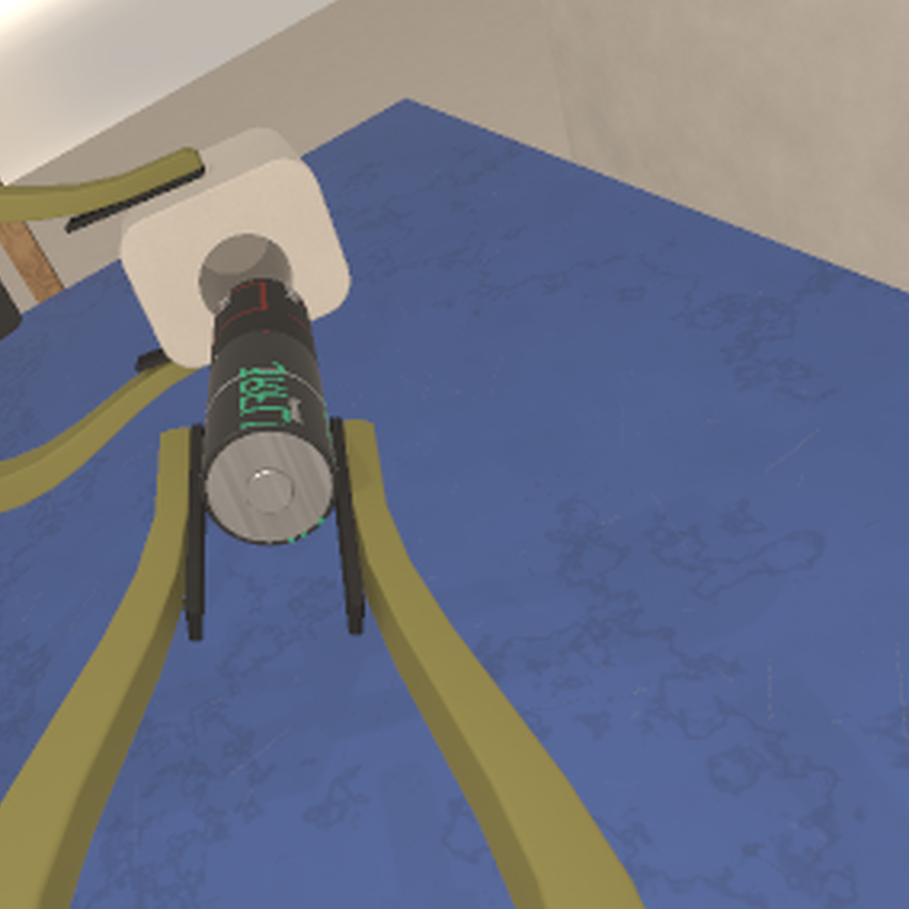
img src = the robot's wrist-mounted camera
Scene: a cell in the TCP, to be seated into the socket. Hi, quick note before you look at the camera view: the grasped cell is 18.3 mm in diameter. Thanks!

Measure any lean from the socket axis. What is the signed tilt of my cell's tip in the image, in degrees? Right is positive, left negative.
5°
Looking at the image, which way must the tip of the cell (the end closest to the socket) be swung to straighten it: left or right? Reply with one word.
left
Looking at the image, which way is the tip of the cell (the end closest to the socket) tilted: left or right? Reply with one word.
right
